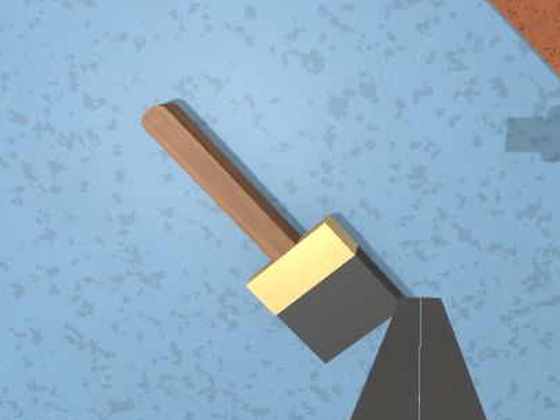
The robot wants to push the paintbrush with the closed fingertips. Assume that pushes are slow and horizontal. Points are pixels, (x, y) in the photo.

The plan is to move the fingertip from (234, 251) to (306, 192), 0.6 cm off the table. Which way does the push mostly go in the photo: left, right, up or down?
right

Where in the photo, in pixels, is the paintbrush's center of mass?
(293, 255)

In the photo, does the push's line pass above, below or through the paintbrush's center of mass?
Above it

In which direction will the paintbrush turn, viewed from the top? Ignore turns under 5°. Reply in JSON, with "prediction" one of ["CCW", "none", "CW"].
{"prediction": "CW"}
